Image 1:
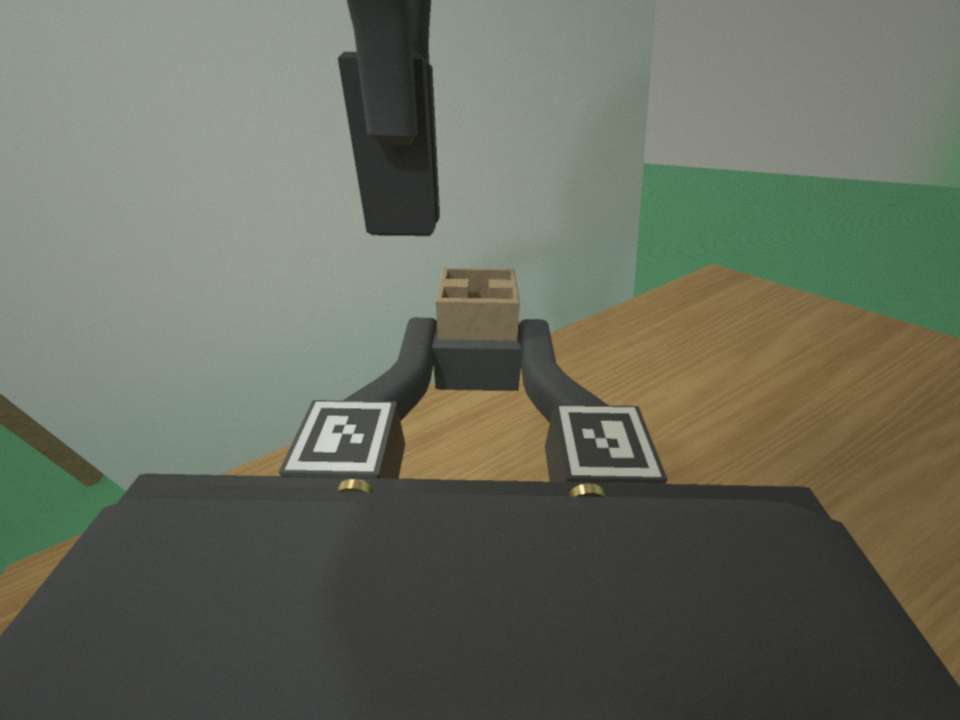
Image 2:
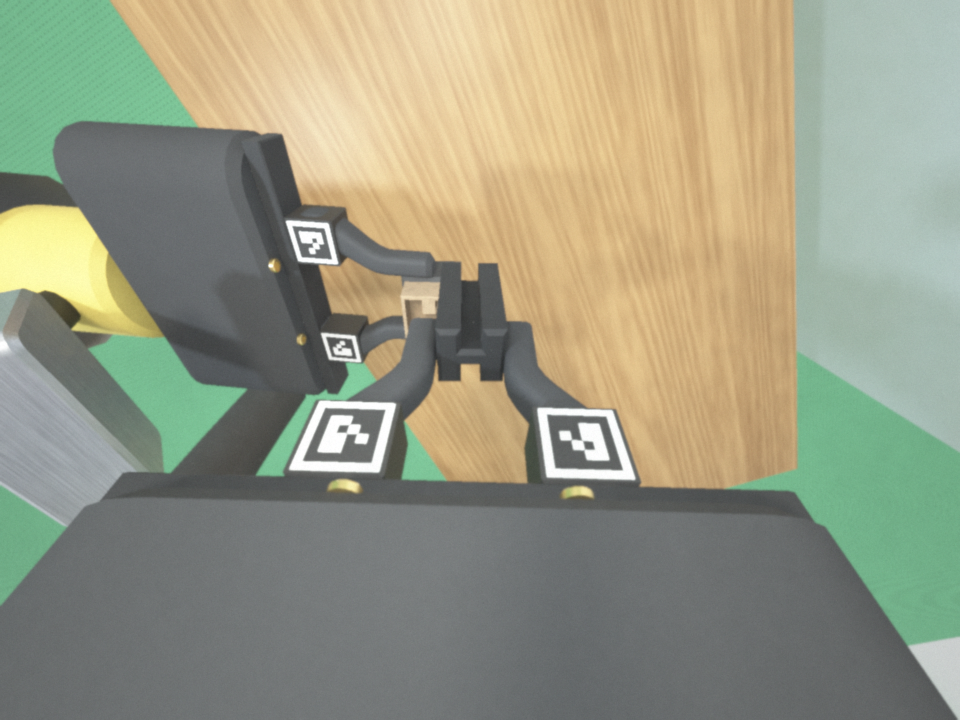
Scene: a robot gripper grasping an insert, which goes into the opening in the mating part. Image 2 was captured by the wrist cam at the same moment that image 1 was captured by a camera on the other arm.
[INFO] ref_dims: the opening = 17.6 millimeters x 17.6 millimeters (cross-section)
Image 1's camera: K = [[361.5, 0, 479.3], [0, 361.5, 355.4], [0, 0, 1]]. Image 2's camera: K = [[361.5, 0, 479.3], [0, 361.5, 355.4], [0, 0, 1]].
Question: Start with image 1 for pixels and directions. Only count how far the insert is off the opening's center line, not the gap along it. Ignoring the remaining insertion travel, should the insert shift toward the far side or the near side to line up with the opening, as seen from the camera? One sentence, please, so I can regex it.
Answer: It should shift toward the near side.
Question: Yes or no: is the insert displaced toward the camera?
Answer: No
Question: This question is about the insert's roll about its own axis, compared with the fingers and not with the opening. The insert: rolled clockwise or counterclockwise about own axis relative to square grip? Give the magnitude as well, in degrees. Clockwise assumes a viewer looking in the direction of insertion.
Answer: 0°
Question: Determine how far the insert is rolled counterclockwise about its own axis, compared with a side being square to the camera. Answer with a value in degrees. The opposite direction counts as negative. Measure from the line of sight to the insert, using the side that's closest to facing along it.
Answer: -12
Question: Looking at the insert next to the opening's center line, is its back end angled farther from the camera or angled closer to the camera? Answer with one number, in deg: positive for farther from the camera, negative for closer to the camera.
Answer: 1
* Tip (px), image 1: (406, 228)
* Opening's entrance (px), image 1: (478, 283)
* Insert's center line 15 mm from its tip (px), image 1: (400, 167)
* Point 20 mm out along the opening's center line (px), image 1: (479, 201)
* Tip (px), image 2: (469, 285)
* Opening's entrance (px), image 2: (429, 319)
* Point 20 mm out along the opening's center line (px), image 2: (424, 353)
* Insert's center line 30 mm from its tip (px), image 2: (470, 342)
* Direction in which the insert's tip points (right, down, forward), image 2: [-0.03, -0.65, 0.76]
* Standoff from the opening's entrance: 9.3 mm
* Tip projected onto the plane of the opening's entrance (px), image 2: (469, 272)
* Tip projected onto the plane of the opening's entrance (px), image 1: (409, 260)
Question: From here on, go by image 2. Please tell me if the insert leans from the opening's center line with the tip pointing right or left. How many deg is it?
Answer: Left, 1°
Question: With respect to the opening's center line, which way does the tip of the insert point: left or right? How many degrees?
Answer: Left, 1°
